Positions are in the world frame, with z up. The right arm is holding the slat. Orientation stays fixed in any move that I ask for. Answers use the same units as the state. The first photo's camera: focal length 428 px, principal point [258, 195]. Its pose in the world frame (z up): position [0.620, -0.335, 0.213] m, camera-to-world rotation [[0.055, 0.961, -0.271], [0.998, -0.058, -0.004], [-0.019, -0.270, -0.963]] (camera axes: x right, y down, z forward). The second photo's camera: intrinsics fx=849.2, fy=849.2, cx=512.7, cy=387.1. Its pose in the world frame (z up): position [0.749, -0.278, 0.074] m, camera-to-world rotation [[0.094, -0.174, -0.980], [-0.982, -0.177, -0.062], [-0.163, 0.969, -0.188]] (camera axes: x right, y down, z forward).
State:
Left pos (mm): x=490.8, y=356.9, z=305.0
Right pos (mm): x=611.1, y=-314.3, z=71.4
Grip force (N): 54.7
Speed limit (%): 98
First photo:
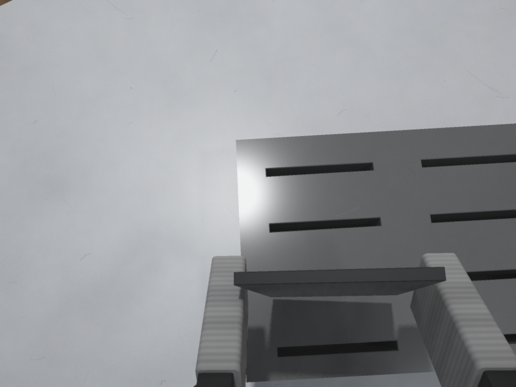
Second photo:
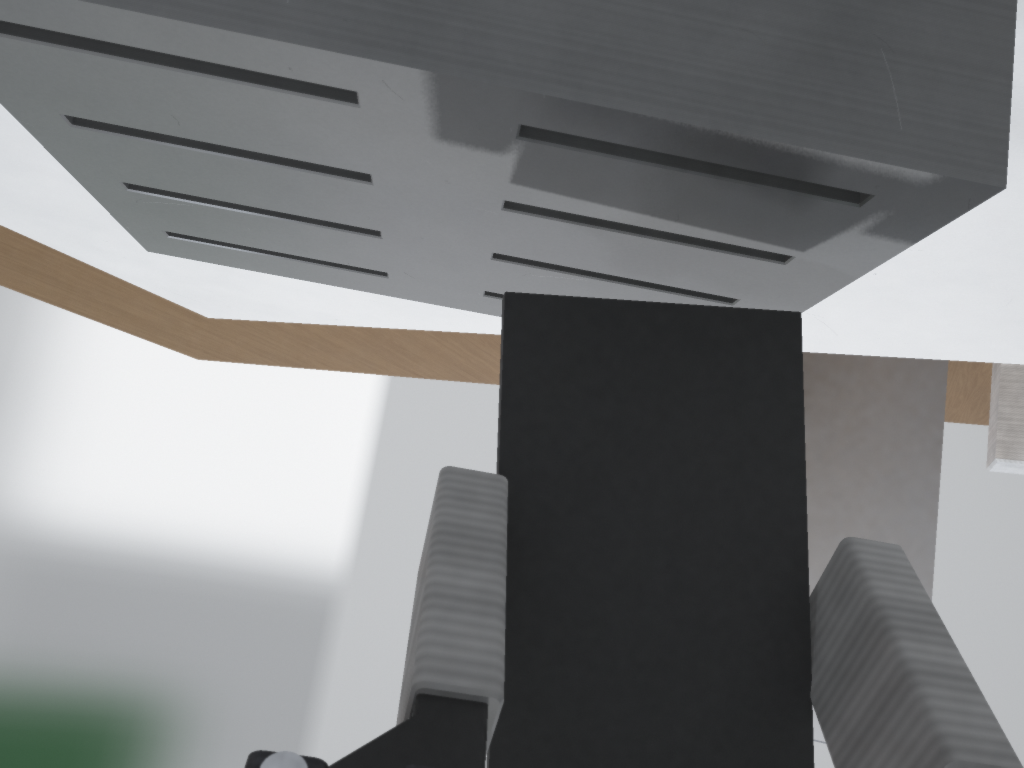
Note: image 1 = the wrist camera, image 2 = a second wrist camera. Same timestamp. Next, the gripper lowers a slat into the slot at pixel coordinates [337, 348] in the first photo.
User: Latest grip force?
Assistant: 54.7 N
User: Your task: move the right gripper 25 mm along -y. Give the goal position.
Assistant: x=611.1, y=-339.3, z=71.4
